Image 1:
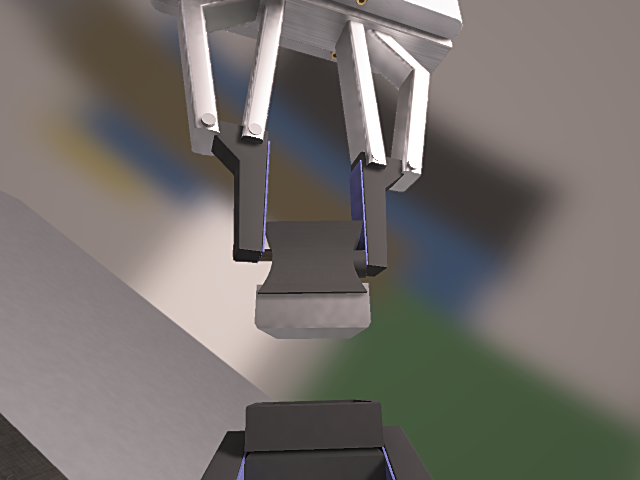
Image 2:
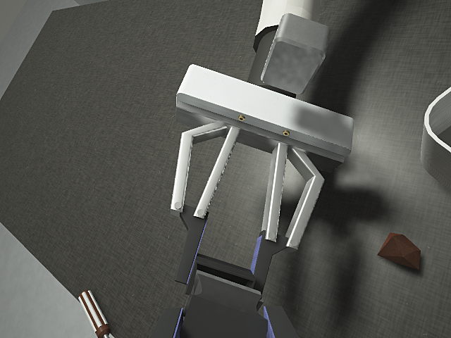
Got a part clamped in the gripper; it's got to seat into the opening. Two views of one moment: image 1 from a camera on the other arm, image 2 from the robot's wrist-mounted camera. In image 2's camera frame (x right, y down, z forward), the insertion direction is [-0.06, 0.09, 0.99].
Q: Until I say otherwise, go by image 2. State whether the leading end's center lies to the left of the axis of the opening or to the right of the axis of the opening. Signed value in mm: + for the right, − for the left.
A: 0.5
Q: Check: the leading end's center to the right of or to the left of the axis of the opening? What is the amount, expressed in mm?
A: Right, 0.5 mm
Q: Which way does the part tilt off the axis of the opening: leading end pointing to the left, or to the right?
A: Right
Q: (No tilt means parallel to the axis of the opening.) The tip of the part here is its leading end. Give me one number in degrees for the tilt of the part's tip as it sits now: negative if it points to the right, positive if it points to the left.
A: -4°
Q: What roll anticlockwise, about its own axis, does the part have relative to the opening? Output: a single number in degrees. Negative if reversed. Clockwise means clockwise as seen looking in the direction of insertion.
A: -1
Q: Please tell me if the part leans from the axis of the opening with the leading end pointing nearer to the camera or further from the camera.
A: Nearer
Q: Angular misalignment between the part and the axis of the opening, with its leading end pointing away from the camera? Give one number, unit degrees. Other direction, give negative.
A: -5
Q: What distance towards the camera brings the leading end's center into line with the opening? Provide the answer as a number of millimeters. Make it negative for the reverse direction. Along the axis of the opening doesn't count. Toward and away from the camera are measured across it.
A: -1.7
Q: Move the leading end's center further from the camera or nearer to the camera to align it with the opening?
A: Further
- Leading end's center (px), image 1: (313, 333)
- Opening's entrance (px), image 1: (313, 402)
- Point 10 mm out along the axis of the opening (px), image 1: (312, 365)
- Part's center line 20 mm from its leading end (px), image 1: (313, 270)
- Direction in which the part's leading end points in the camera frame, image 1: [0.01, 0.91, -0.42]
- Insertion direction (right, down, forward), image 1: [0.03, 0.95, -0.32]
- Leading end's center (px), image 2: (223, 295)
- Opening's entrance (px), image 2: (220, 286)
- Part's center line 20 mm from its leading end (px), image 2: (223, 315)
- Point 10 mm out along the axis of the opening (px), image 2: (221, 292)
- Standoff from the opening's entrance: 19.1 mm
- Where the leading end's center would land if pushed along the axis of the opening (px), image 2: (221, 283)
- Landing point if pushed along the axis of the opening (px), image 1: (314, 402)
